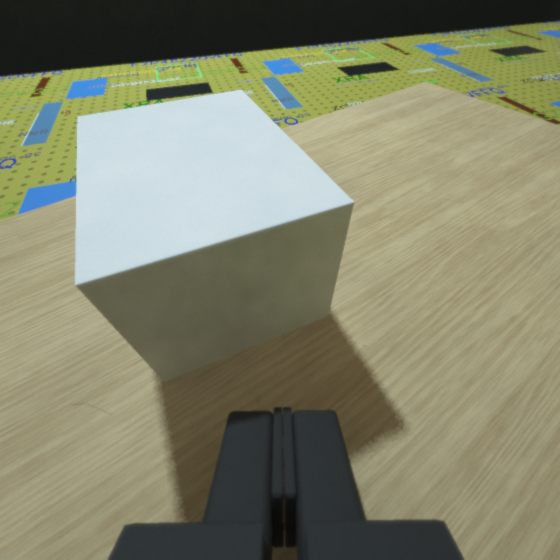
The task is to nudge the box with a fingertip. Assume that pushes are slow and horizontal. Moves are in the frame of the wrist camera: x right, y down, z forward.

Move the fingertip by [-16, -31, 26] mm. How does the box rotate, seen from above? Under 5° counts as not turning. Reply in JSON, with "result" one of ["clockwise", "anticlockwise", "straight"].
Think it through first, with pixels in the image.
The push goes from [282, 427] to [241, 310].
In the image, it goes mostly up.
The center of mass is at [207, 219]. Projected to the push's height, it's at [214, 247].
The push's line passes through the center of mass.
Pushing up, through the center of mass, slides it with almost no turn.
Answer: {"result": "straight"}

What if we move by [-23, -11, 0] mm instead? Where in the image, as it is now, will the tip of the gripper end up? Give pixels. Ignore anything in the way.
[203, 388]

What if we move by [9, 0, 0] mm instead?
[314, 427]

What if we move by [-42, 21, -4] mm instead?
[130, 509]
